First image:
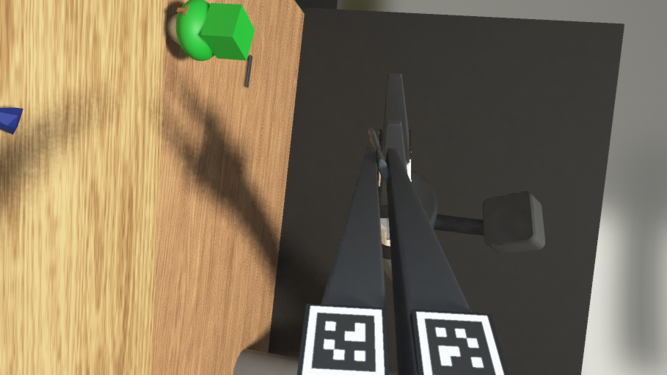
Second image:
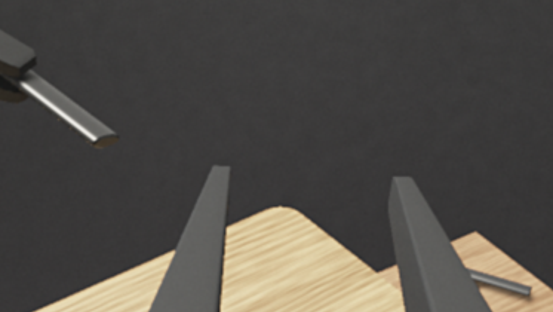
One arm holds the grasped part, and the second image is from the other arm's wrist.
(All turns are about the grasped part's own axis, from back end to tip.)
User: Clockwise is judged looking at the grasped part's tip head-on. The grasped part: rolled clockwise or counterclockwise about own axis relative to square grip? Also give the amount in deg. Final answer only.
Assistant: Clockwise, 20°
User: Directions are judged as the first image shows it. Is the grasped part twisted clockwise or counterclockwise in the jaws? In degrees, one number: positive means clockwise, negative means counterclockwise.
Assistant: -20
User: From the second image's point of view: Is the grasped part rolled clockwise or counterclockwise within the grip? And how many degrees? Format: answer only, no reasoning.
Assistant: Clockwise, 20°
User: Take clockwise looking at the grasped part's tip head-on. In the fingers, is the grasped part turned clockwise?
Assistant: Yes
